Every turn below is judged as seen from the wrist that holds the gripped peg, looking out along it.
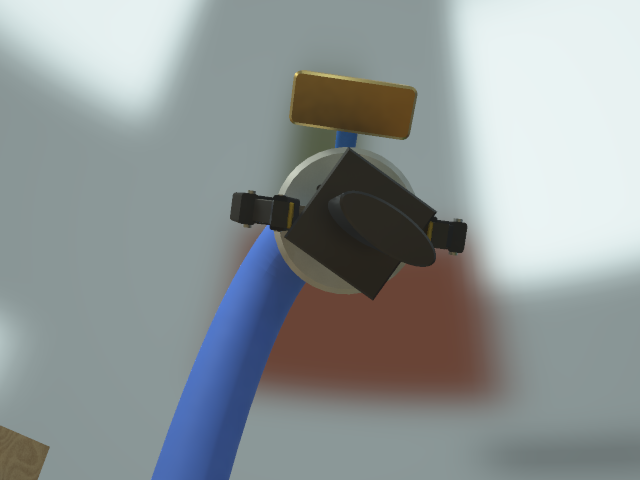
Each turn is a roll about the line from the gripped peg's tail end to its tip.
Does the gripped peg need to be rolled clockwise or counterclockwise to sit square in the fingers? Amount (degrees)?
clockwise, 28°

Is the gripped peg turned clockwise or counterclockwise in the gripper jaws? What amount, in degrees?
counterclockwise, 28°
